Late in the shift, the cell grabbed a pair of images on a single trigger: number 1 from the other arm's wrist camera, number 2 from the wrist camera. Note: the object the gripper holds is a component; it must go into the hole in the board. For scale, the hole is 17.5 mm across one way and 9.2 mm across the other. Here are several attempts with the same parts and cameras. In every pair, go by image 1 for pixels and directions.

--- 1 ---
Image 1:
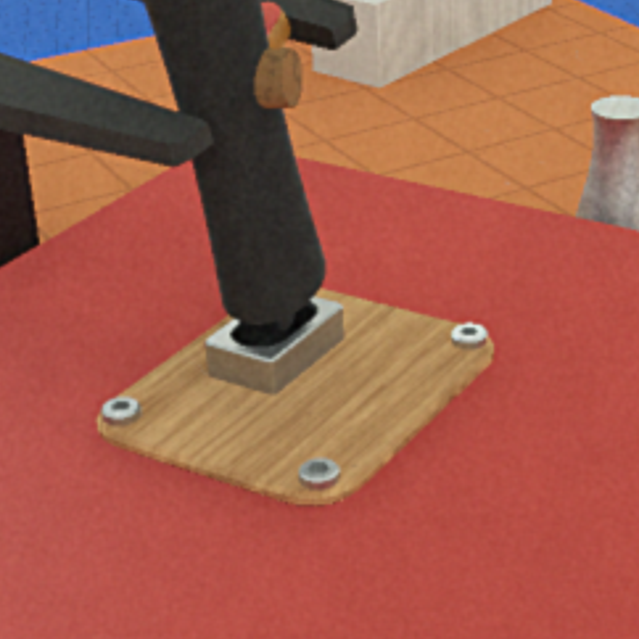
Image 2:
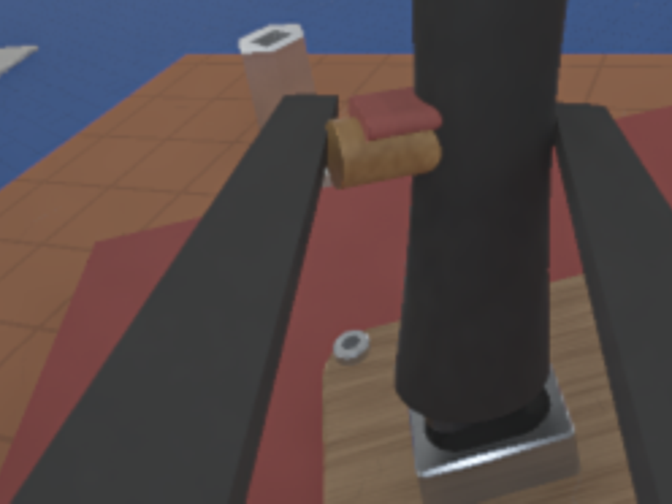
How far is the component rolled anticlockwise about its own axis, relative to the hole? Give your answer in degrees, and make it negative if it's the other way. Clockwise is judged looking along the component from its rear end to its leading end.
15.8

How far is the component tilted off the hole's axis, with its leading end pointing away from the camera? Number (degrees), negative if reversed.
9.2

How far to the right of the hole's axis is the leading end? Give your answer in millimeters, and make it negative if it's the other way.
1

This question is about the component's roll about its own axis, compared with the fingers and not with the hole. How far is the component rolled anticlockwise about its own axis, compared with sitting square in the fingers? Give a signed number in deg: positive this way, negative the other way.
23.8

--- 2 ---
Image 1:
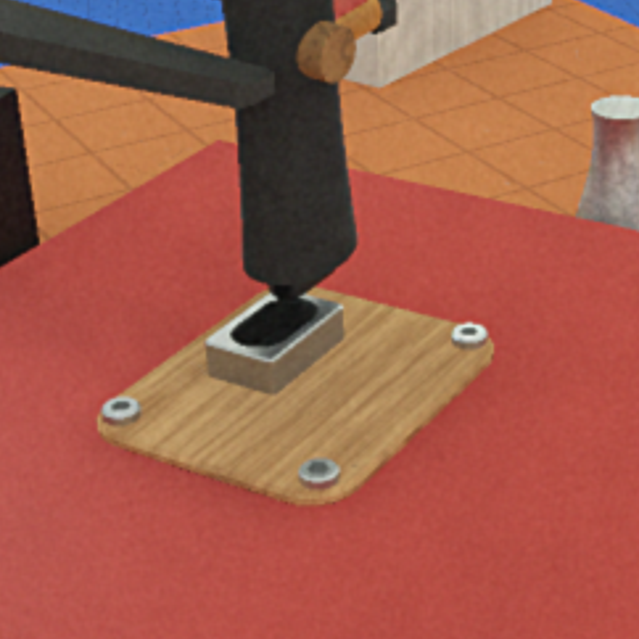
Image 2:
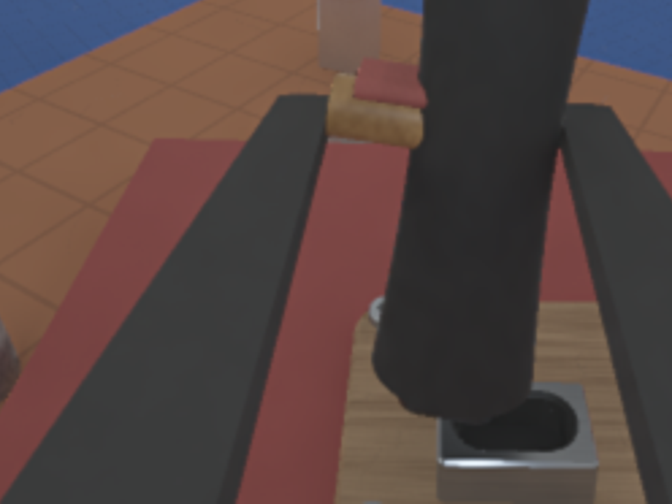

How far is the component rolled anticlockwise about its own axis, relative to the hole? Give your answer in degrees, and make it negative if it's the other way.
-5.2

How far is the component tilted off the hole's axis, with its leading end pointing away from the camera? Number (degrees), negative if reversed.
5.4

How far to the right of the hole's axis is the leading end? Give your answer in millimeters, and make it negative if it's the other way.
6

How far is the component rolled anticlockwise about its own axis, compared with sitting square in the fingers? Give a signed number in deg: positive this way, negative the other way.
-4.4
